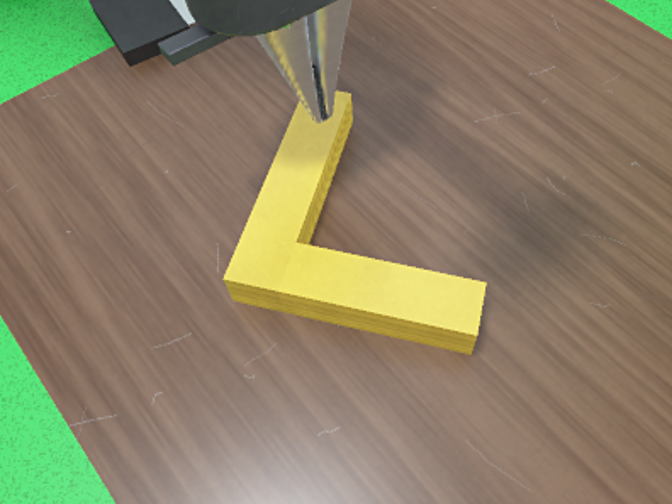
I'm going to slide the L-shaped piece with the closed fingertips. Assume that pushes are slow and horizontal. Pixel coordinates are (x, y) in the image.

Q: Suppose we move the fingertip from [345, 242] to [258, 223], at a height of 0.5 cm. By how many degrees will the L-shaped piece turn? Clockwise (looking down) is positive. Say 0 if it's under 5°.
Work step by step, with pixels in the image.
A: In the image, it goes mostly left.
The center of mass is at [330, 232]. Projected to the push's height, it's at [331, 239].
The push's line passes through the center of mass.
Pushing left, through the center of mass, slides it with almost no turn.
Answer: 0
